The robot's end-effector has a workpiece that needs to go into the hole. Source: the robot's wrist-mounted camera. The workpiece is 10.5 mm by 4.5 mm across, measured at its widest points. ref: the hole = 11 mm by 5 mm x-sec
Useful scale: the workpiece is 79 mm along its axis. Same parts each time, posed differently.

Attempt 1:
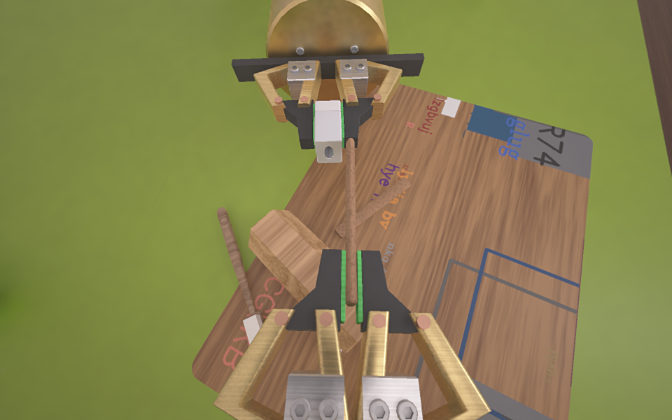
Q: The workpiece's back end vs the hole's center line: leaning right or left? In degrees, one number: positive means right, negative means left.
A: -2

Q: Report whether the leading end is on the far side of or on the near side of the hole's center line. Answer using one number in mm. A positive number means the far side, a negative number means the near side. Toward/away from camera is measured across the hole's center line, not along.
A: -7.6

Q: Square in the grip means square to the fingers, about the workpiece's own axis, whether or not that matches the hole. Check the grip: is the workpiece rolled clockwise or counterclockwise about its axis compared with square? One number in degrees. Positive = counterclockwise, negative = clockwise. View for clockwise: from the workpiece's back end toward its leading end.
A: 0

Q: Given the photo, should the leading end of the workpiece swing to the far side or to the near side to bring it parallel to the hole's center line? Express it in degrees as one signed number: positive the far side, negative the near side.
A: -6
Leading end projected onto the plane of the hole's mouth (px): (350, 143)

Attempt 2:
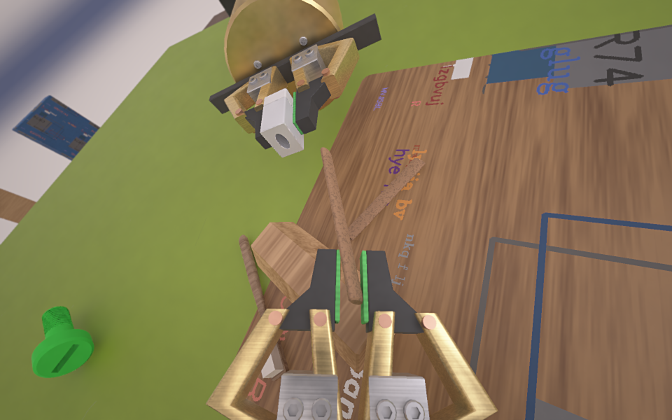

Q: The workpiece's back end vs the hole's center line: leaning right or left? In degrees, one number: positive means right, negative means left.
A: 5

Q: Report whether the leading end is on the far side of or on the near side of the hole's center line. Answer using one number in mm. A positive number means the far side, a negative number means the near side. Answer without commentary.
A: 4.9

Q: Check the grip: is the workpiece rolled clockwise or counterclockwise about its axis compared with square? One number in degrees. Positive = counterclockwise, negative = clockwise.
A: 27

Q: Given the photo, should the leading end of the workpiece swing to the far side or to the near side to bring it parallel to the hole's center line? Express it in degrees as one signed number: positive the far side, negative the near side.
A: -3
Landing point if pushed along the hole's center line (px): (325, 149)

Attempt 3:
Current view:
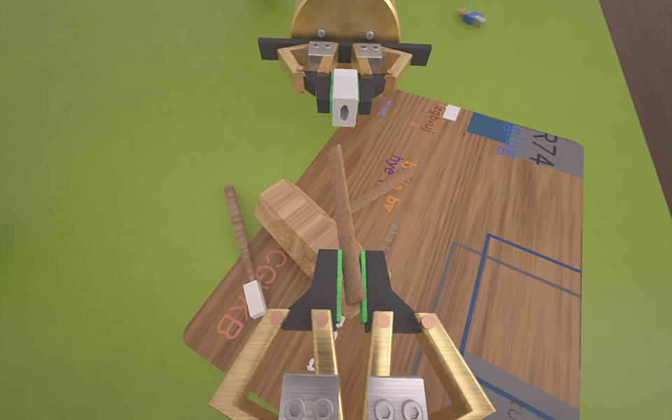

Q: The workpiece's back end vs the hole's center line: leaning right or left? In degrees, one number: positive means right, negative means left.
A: 7

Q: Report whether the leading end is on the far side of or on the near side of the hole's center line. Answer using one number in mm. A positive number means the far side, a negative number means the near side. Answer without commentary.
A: 1.0

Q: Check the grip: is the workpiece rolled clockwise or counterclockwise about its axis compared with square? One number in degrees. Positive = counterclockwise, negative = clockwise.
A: -29

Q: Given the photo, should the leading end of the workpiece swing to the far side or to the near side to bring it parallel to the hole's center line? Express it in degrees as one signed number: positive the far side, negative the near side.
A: -3
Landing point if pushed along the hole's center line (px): (335, 114)

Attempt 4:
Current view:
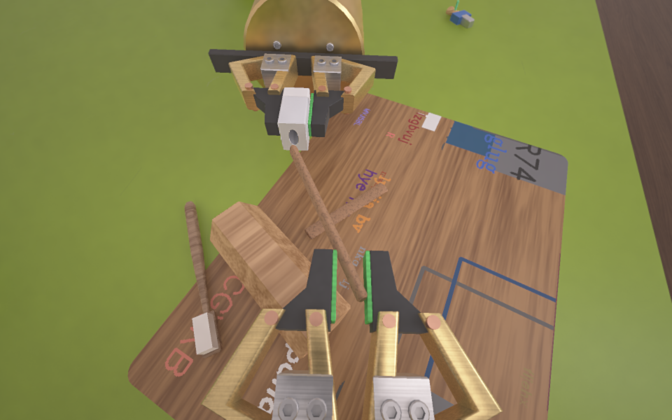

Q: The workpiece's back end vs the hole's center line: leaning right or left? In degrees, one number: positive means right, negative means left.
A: 24

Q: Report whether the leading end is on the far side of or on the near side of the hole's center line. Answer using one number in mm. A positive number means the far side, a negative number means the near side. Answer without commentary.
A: -1.8

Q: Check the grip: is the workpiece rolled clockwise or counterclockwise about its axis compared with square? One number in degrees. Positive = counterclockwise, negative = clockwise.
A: 5
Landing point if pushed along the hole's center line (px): (295, 135)

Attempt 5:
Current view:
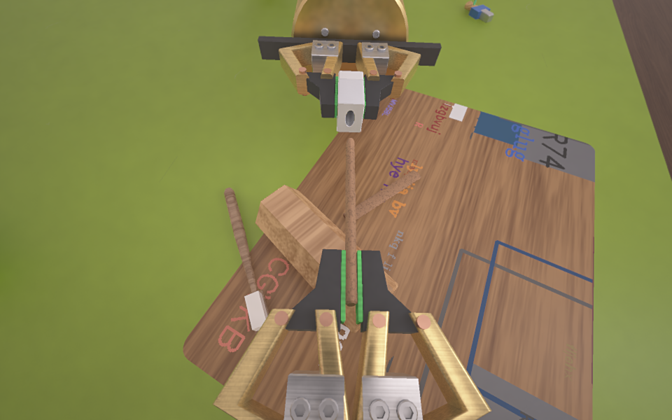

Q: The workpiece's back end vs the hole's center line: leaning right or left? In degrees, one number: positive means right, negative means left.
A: 0

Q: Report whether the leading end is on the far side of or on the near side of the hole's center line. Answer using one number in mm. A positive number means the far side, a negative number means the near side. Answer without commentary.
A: 0.0

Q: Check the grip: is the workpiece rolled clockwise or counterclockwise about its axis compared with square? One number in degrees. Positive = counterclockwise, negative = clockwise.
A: 0

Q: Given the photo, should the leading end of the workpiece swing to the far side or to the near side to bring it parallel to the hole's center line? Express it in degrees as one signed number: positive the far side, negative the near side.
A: 0
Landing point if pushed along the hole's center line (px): (349, 118)

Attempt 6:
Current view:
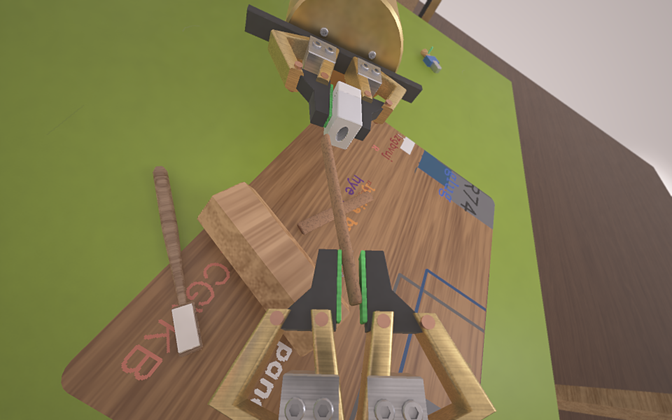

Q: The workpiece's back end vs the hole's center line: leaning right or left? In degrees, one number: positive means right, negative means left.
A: 11

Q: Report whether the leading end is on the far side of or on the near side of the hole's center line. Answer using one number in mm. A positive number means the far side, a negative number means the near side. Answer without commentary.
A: -3.2

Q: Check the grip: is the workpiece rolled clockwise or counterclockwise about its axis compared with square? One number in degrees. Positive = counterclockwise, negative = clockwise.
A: -9

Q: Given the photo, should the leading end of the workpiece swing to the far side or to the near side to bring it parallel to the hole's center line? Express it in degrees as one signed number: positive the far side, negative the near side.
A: 3
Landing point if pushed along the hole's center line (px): (325, 129)

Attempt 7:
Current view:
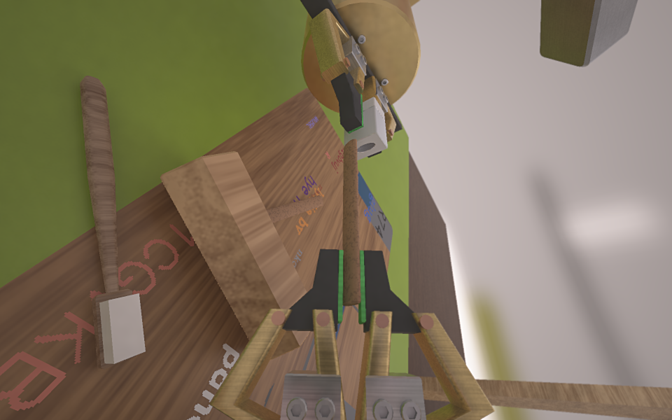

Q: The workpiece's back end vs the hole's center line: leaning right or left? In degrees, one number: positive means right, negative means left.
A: 0

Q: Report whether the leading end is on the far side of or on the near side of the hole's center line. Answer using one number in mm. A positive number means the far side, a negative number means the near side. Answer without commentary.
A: -7.1

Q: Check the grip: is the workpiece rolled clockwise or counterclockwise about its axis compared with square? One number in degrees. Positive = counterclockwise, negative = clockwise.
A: -30

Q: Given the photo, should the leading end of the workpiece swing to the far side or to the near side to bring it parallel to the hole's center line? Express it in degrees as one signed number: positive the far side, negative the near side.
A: 0
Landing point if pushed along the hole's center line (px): (350, 139)

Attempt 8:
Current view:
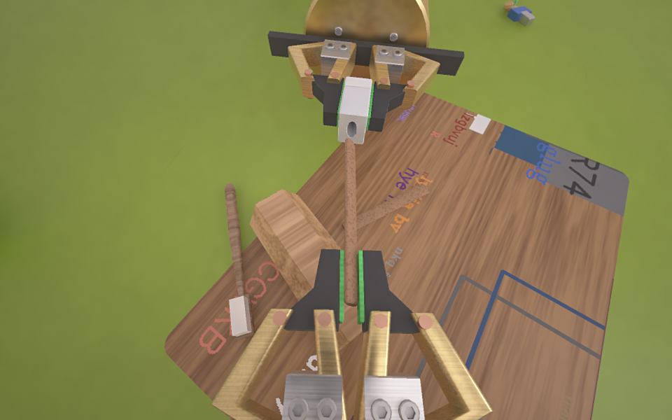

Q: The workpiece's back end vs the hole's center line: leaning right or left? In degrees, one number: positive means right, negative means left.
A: 7

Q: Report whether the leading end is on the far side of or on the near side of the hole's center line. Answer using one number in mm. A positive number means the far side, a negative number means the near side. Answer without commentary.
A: 3.8

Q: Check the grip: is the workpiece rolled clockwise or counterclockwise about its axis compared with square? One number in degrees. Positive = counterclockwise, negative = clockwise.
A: 21

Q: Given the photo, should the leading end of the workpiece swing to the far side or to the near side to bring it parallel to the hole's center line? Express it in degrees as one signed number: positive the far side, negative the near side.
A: -2
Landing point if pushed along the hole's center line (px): (351, 135)
